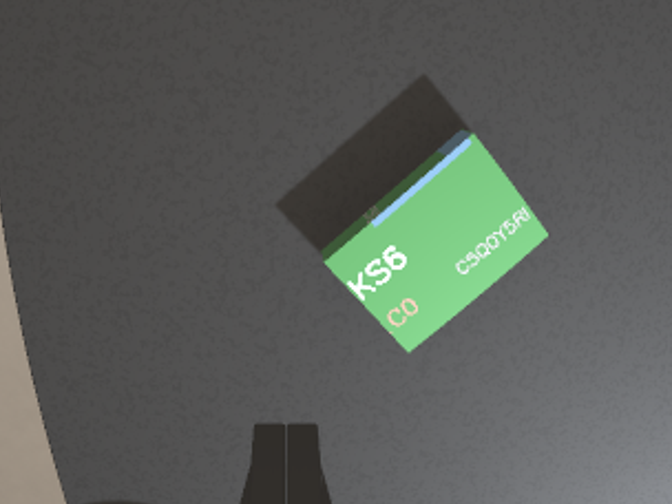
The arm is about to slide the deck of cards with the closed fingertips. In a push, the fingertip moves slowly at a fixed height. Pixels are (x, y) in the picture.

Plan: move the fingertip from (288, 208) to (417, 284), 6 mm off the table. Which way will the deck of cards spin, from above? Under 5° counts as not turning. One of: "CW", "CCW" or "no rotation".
CCW
